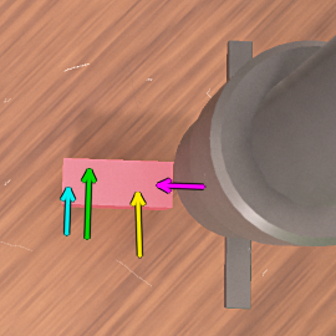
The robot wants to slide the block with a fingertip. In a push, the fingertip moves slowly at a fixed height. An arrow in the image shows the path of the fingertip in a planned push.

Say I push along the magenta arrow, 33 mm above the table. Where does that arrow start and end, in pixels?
From (202, 186) to (159, 185)

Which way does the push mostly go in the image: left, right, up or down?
left

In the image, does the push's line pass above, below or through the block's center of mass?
Through it

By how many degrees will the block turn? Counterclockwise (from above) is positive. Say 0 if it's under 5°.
0
